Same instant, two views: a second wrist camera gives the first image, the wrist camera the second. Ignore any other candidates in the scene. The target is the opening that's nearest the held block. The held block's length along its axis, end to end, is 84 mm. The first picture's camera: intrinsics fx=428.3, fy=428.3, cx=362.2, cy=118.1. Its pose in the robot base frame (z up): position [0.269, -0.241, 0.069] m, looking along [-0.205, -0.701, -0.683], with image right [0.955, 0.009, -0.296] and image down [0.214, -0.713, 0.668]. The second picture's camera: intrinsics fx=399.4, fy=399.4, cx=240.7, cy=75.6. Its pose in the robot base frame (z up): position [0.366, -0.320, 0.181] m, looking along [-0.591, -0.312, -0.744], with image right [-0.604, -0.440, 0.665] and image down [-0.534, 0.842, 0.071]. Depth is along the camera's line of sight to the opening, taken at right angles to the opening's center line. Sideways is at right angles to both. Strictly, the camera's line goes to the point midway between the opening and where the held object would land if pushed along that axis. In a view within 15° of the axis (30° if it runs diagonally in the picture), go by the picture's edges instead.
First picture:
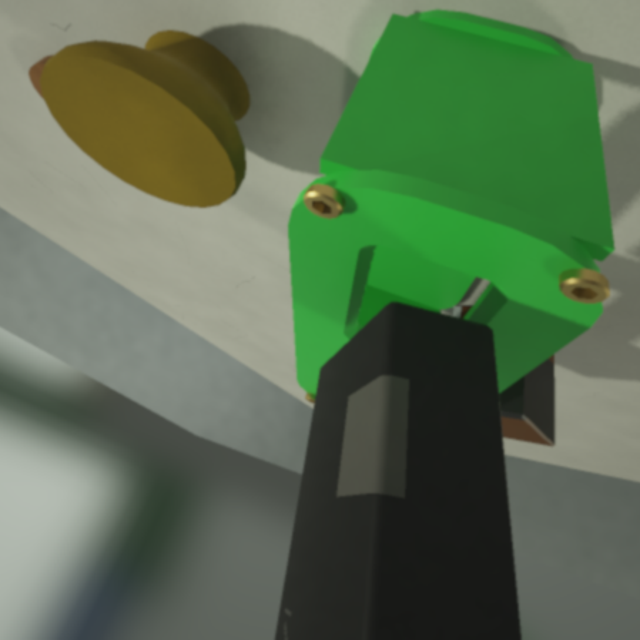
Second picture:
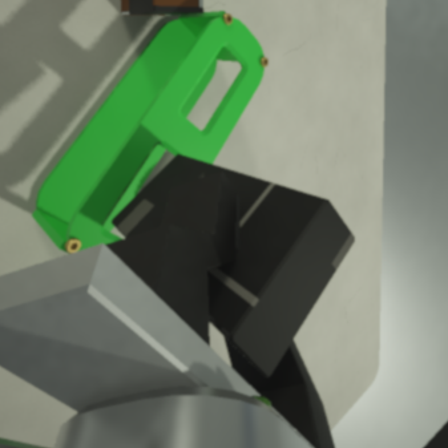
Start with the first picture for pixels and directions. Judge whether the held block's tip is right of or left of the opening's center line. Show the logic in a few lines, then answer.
Tip at [393, 349], opening at [409, 319]
Gap along the axis ≈ 5.0 mm
Pushed straight in, it lands at [400, 317]
Its miss has a component of 9.2 px left
Scale that way ≈ 6.23 px/mm
Offset = 9.2 / 6.23 = 1.5 mm
Answer: left

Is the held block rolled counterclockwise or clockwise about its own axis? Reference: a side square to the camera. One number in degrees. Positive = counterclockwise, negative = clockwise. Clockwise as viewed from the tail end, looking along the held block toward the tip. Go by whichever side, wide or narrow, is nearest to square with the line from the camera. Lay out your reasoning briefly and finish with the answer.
Across its tip, its midline runs from [351, 338] to [433, 359]
Square to the camera, that would run from [349, 343] to [437, 354]
So it's rolled about 20° clockwise
Answer: -20

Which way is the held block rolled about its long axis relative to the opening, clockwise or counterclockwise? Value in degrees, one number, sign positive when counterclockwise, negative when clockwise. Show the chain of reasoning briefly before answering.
Across its tip, its midline runs from [351, 338] to [433, 359]
Matched to the opening, that would run from [349, 342] to [437, 356]
So it's rolled about 13° clockwise
Answer: -13

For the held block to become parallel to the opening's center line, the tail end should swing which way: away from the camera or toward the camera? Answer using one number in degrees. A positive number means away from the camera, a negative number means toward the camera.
0
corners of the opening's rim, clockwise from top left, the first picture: [373, 250], [496, 291], [434, 369], [352, 338]
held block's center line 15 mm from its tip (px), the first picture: [385, 471]
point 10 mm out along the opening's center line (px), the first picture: [394, 386]
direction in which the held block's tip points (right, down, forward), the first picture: [0.12, -0.70, 0.70]
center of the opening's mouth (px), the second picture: [147, 194]
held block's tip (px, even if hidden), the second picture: [157, 198]
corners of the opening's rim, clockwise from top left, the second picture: [160, 143], [186, 163], [135, 245], [103, 229]
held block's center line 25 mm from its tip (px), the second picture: [184, 214]
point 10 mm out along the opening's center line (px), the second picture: [160, 201]
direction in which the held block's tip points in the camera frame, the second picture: [-0.55, 0.03, 0.84]
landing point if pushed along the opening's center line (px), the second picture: [151, 194]

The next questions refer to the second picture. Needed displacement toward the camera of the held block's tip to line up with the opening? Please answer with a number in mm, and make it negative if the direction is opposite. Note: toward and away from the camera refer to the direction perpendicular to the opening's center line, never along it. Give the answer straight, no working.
1.5
